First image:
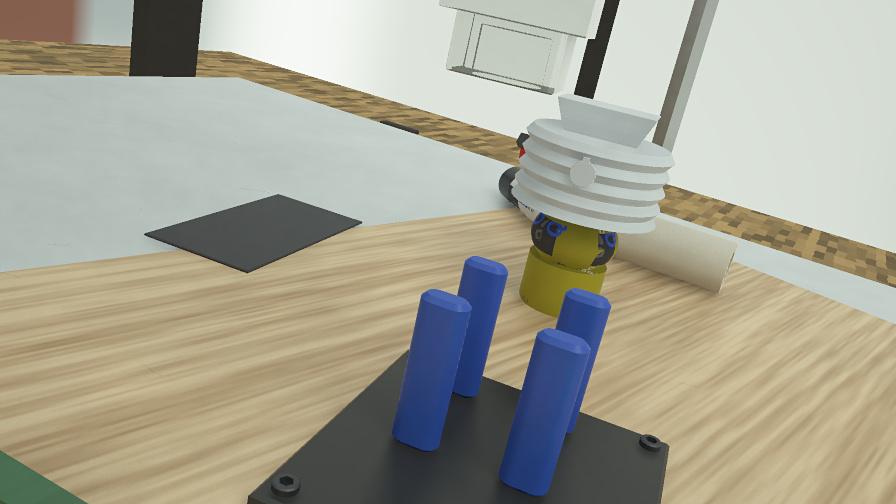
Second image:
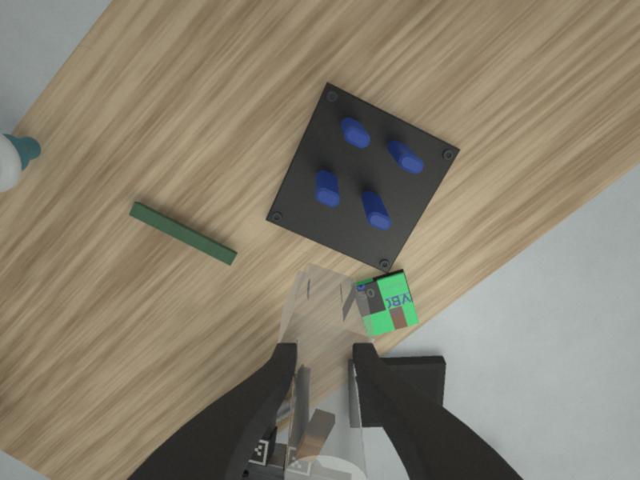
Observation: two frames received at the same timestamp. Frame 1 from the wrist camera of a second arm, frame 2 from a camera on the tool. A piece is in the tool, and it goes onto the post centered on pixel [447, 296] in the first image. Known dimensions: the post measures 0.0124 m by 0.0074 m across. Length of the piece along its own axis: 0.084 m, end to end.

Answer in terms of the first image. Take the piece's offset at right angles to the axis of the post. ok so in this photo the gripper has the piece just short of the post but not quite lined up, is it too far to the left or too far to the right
too far to the right
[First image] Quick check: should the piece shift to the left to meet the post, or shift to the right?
It should shift to the left.
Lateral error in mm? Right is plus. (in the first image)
2 mm
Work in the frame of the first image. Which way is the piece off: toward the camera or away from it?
Toward the camera, 20 mm.
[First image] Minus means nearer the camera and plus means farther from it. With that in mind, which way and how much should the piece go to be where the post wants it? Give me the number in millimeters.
+20 mm
